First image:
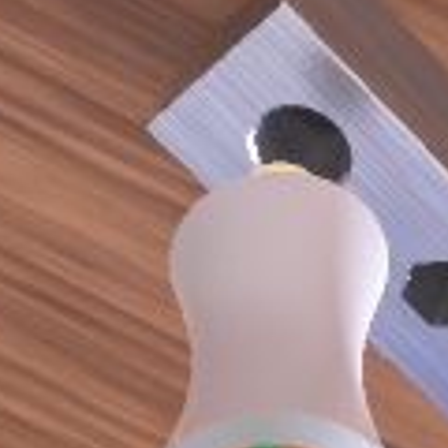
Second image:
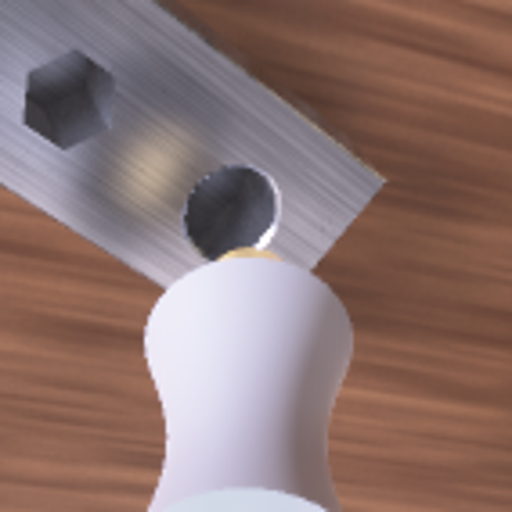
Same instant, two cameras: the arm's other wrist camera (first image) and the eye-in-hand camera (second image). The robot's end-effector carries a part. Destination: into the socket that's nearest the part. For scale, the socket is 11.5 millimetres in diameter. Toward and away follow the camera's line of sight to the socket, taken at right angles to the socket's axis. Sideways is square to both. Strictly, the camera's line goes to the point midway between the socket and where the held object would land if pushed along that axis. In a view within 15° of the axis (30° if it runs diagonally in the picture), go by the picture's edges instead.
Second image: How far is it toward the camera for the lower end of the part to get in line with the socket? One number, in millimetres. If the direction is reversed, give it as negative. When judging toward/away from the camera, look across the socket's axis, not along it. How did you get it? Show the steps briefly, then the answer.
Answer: The second image: leading end at (249,283), socket at (231,214)
The first image: leading end at (279,201), socket at (300,152)
Let g be the gap along the axis, d the offset away from the second image's camera, and s the offset to the right in the second image
s ≈ -2.6 mm
In the second image it looks 7.5 mm out along the axis: 0.52 g + 0.86 d + 0.01 s = 7.5
In the first image it looks 5.6 mm out along the axis: 0.65 g - 0.48 d + 0.59 s = 5.6
Solving: g = 12.1 mm, d = 1.5 mm
Answer: 1.5
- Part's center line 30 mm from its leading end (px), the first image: (276,379)
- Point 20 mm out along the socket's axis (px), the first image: (242,263)
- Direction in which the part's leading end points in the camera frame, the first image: [0.05, -0.76, 0.65]
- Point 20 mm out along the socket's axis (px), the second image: (284,294)
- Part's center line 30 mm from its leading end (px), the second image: (246,454)
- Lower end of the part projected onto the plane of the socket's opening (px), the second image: (219,236)
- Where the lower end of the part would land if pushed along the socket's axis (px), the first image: (313,135)
